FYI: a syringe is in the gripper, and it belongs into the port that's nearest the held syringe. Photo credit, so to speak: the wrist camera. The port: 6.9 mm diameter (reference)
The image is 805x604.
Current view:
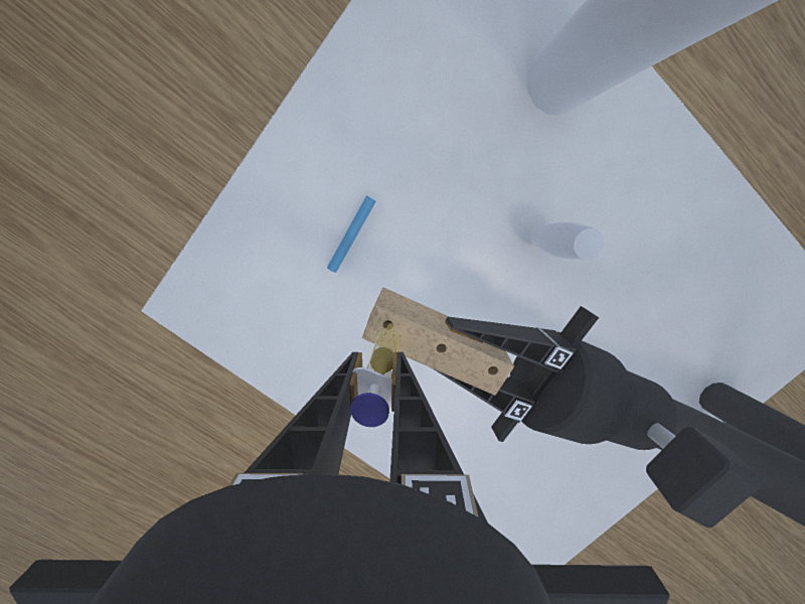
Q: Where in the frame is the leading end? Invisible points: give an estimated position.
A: (391, 326)

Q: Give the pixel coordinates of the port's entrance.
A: (387, 325)

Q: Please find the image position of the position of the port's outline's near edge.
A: (388, 320)

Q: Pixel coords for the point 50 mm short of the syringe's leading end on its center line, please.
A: (380, 370)

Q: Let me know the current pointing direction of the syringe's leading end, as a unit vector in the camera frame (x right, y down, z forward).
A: [0.08, -0.35, 0.93]

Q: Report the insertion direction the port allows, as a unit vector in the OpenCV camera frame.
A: [0.04, -0.34, 0.94]

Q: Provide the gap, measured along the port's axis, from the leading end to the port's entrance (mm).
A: 4.8 mm

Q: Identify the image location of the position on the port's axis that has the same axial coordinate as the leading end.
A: (387, 328)

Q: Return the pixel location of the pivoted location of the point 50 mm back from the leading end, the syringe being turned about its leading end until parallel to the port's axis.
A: (383, 369)

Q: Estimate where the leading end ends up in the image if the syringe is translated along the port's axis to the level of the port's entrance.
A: (391, 323)

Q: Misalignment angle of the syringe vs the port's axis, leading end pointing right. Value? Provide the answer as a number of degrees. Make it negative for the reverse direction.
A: 2

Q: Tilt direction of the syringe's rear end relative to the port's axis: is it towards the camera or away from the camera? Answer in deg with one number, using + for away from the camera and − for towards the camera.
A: 1
